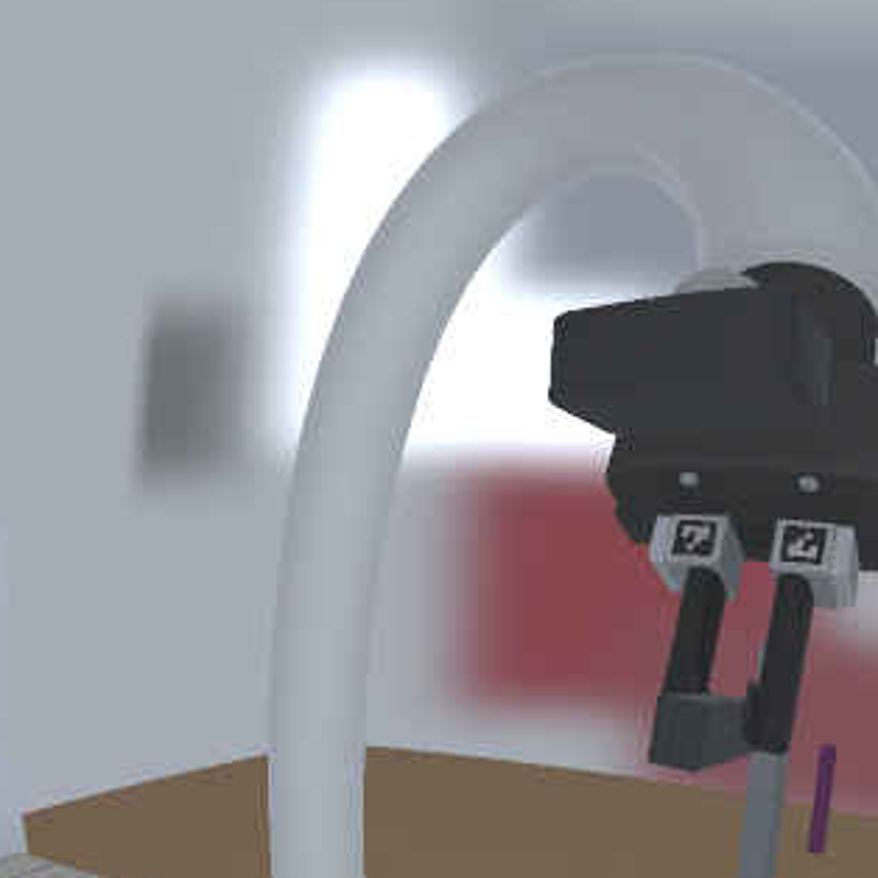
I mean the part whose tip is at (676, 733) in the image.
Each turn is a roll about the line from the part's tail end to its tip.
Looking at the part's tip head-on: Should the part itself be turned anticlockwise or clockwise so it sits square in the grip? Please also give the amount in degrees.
Anticlockwise, 5 degrees
